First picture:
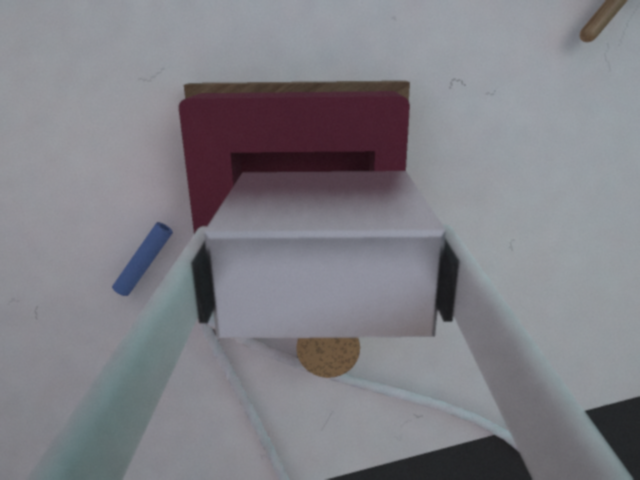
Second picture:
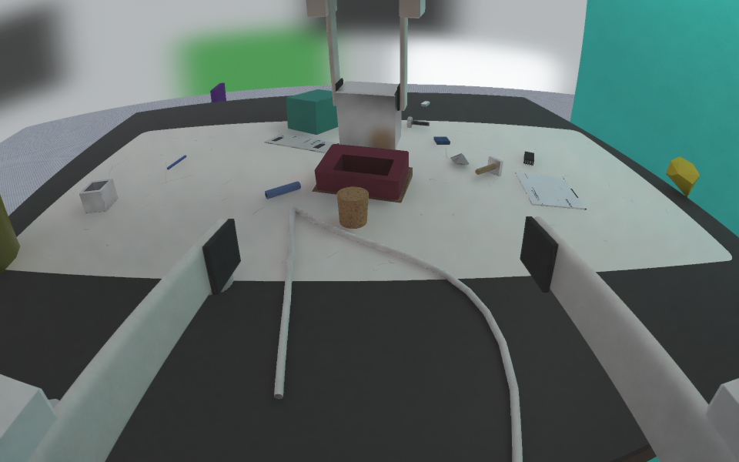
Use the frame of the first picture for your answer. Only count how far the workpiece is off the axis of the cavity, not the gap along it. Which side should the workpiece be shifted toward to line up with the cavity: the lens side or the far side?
the far side

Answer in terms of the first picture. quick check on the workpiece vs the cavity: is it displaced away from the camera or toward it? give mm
toward the camera, 1 mm

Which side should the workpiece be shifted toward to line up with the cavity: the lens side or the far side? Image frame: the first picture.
the far side

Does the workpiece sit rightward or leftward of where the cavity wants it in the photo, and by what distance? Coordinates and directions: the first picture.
Rightward, 7 mm

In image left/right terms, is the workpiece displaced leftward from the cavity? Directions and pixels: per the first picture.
No

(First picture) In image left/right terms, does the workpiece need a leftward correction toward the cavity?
Yes
